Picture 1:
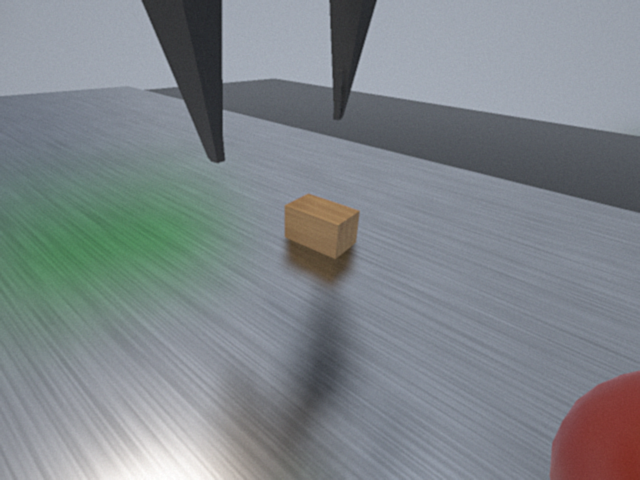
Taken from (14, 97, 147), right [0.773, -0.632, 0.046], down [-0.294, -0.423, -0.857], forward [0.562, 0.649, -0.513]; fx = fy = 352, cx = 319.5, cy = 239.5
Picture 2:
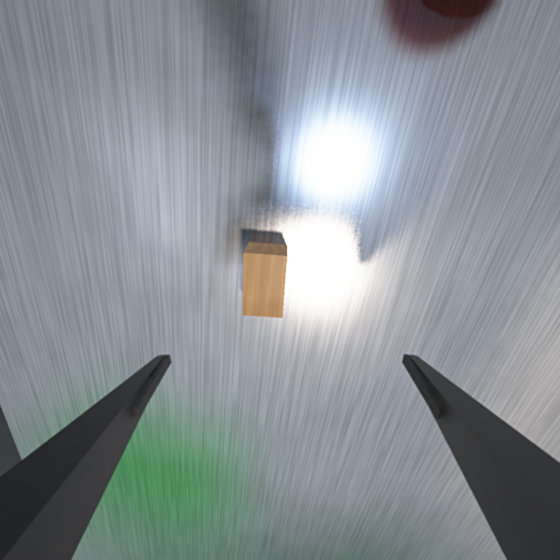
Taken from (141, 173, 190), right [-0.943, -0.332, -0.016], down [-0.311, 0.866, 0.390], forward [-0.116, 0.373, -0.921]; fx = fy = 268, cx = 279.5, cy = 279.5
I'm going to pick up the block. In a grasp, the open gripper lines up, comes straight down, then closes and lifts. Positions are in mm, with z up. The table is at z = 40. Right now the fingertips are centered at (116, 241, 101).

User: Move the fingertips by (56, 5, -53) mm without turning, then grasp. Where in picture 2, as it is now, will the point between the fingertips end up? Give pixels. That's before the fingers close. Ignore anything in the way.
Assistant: (191, 277)

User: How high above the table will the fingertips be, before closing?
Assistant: 7 mm

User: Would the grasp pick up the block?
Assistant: No.

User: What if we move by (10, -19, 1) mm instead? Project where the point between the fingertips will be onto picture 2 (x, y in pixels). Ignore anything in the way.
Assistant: (277, 315)

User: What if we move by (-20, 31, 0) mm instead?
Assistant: (303, 421)
